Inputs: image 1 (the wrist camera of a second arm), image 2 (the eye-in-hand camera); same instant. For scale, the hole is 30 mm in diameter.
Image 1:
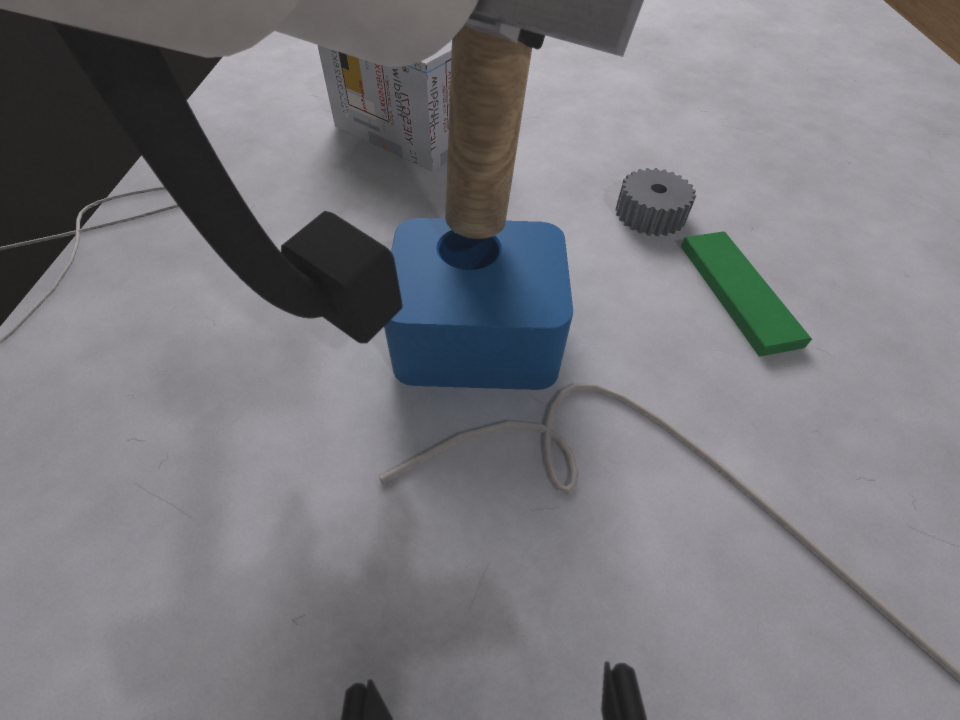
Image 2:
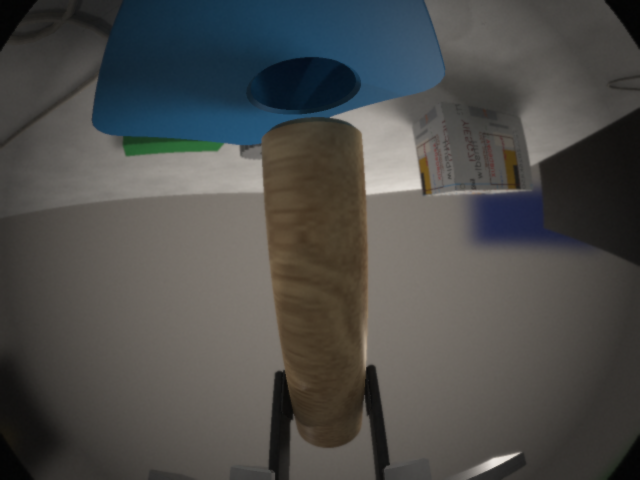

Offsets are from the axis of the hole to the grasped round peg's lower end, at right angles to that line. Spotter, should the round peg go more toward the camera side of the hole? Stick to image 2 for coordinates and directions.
Yes

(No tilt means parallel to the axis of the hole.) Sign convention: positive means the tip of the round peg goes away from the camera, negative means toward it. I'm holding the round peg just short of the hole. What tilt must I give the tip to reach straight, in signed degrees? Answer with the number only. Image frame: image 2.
3

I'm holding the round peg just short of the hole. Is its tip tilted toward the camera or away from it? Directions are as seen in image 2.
Toward the camera.

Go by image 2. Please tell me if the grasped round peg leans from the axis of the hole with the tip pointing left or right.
right

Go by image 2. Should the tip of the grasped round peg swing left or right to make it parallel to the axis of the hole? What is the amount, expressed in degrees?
left, 3°

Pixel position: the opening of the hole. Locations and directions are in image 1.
x=469, y=247

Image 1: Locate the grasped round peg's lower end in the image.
x=475, y=222

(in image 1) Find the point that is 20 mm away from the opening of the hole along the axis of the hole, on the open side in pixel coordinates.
x=469, y=213

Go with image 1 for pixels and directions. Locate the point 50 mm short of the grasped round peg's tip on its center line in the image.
x=484, y=121

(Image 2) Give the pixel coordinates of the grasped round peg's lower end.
x=311, y=132

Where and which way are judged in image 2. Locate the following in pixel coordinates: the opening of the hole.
x=304, y=91

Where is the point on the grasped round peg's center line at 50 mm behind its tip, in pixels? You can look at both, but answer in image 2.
x=320, y=296

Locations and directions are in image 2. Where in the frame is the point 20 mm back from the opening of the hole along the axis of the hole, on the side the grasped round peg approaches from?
x=311, y=155

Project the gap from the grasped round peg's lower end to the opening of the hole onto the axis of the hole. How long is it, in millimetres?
11 mm

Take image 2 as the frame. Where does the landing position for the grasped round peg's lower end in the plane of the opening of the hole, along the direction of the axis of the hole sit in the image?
x=307, y=100

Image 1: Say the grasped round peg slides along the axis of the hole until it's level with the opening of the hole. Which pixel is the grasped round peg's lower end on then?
x=475, y=240

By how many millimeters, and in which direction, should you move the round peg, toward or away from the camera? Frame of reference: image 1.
5 mm toward the camera
